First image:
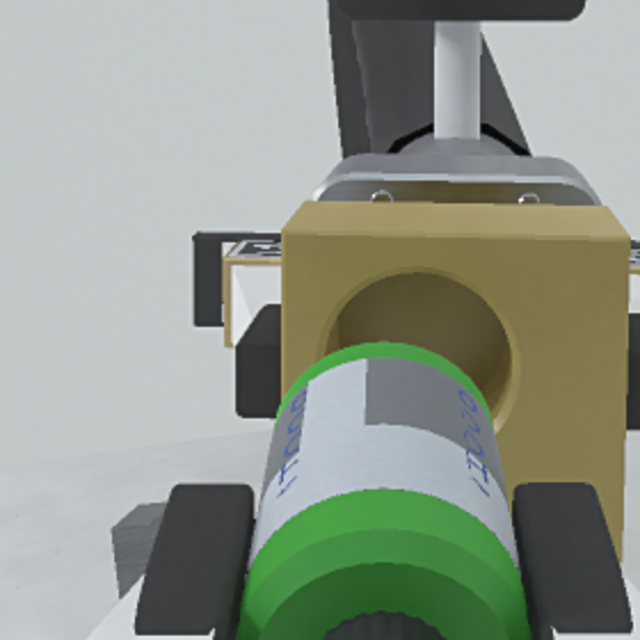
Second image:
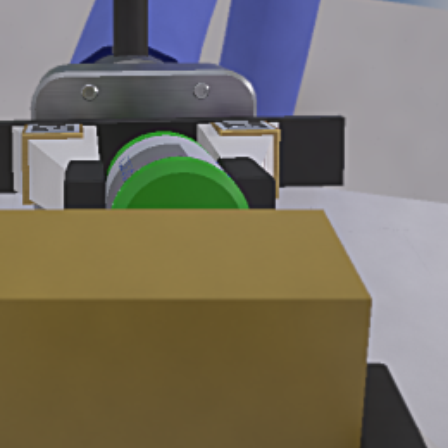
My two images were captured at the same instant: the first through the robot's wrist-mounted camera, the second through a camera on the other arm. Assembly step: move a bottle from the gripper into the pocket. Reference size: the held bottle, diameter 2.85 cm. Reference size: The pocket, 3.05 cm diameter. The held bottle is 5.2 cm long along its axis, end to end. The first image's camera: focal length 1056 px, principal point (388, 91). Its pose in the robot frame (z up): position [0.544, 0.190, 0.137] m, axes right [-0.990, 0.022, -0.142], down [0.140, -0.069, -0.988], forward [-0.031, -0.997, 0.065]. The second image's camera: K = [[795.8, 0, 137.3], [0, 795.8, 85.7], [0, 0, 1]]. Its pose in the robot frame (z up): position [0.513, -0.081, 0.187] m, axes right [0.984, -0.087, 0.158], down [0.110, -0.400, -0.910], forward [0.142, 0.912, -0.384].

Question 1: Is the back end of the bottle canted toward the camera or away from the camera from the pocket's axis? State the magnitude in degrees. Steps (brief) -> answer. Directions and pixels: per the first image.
If it were straight, the bottle would be seen about 23° from end-on
It's seen about 32° from end-on
Its back end leans 32 - 23 = 9° away from the camera, so its leading end points toward the camera
Answer: Away, 9°

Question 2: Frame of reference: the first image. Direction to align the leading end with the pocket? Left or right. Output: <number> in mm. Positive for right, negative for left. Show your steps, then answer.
Leading end at (383, 434), pocket at (417, 367)
Gap along the axis ≈ 32.1 mm
Pushed straight in, it lands at (398, 354)
Its miss has a component of 21.2 px left
Scale that way ≈ 6.24 px/mm
Offset = 21.2 / 6.24 = 3.4 mm
Answer: 3.4

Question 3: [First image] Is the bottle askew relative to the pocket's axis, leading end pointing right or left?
Left

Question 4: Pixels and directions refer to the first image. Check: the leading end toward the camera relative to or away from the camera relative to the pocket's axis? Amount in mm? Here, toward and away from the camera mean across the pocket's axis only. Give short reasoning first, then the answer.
The first image: leading end at (383, 434), pocket at (417, 367)
The second image: leading end at (182, 233), pocket at (173, 335)
Let g be the gap along the axis, d the offset away from the first image's camera, and s the offset to the right in the first image
s ≈ -3.4 mm
In the first image it looks 8.9 mm out along the axis: 0.33 g + 0.94 d + 0.03 s = 8.9
In the second image it looks 18.8 mm out along the axis: 0.54 g - 0.84 d - 0.05 s = 18.8
Solving: g = 31.9 mm, d = -1.6 mm
Answer: Toward, 1.6 mm

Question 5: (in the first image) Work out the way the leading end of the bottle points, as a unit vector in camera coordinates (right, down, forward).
[0.00, -0.24, 0.97]

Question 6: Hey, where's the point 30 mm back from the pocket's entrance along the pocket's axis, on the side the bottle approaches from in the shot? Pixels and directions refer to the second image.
(166, 248)

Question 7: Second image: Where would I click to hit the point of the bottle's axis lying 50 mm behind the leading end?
(157, 179)

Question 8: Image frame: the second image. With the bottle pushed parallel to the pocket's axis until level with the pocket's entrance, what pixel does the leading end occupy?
(193, 323)

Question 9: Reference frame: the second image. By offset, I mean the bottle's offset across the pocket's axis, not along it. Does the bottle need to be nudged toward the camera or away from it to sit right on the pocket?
Away from it

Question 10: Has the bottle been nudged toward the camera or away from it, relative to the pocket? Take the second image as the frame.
Toward it

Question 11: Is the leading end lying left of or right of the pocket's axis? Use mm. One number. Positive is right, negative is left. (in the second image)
3.3

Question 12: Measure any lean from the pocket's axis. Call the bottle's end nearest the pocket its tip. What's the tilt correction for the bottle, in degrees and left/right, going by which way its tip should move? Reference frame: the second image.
5° left

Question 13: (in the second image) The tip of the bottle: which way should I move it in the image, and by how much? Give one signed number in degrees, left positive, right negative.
5°
